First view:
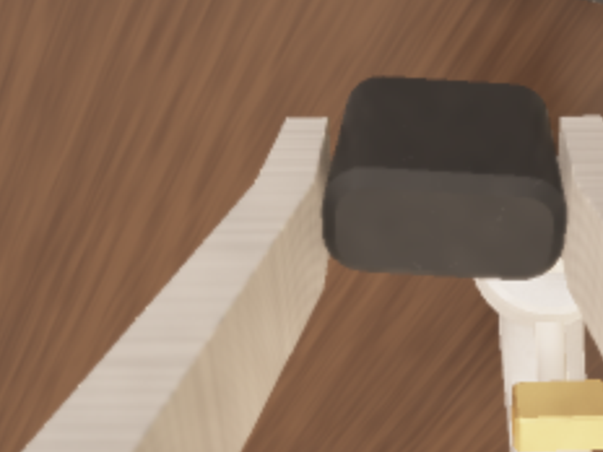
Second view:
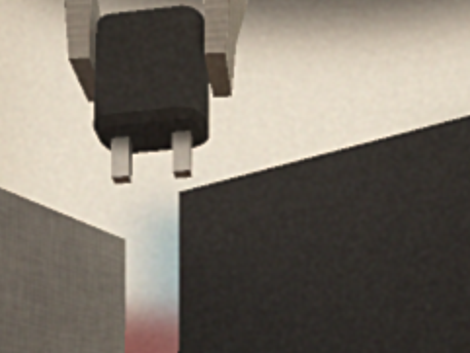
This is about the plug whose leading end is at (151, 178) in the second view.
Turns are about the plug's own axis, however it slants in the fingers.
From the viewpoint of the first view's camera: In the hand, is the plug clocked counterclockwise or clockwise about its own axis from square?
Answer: Clockwise
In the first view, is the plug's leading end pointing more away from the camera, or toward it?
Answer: Away
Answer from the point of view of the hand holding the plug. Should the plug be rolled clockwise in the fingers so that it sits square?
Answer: No
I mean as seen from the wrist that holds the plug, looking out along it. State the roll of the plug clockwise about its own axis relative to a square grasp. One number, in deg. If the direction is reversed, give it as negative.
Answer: 4
